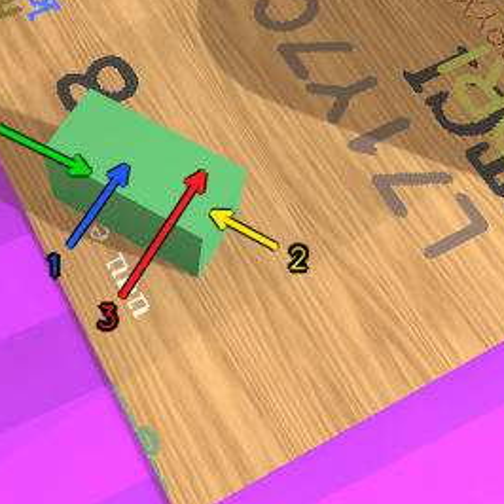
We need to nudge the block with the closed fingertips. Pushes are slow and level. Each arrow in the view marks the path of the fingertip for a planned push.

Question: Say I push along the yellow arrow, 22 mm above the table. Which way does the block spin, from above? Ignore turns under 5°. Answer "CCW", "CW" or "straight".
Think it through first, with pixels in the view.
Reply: The push goes from (275, 246) to (213, 213).
In the view, it goes mostly left.
The center of mass is at (144, 184). Projected to the push's height, it's at (144, 175).
The push's line passes through the center of mass.
Pushing left, through the center of mass, slides it with almost no turn.
Answer: straight
